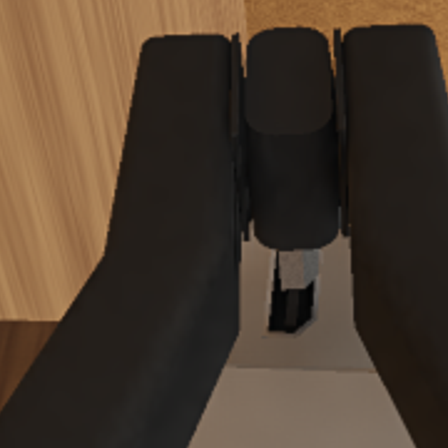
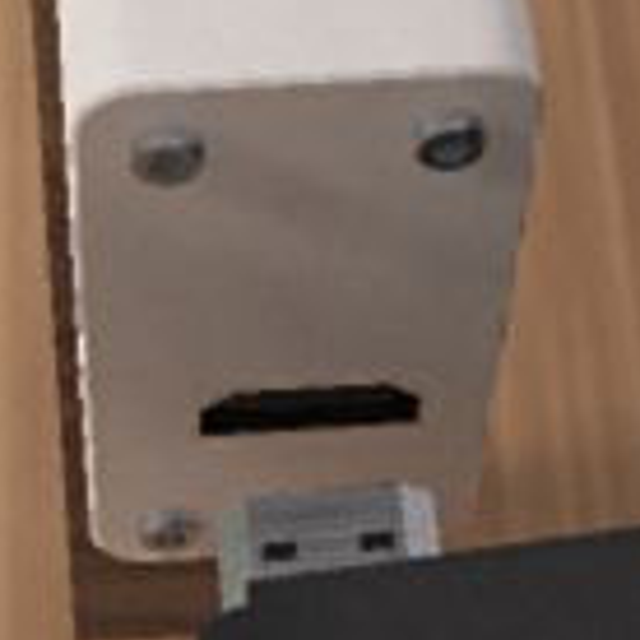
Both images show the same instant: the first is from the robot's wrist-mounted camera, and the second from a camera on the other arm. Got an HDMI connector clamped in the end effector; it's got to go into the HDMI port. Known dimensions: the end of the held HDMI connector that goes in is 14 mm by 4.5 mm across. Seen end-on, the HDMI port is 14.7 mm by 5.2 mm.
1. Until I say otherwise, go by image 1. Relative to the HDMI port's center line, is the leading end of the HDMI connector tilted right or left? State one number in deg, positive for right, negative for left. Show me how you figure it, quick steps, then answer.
Leading end at (300, 243)
20 mm back along its center line: (291, 126)
If it were straight, that would be at (291, 126)
The difference has a component of 0.0 px left
At about 9.23 px/mm, that's 0.0 / 9.23 = 0.0 mm
Its rear end leans asin(0.0 / 20) = 0° that way
Answer: 0
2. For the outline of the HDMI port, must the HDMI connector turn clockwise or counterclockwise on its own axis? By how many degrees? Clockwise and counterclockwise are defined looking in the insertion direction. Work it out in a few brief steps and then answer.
Across its leading end, its midline runs from (281, 244) to (318, 242)
Matched to the HDMI port, that would run from (281, 242) to (318, 243)
So it's rolled about 5° counterclockwise
Answer: Clockwise, 5°
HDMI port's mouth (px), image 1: (293, 284)
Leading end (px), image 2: (323, 505)
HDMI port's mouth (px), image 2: (310, 408)
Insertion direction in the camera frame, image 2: [-0.09, -0.84, 0.53]
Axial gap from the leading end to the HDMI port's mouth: 8.2 mm
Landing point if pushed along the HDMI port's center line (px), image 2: (310, 398)
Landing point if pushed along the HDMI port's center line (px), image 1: (303, 285)
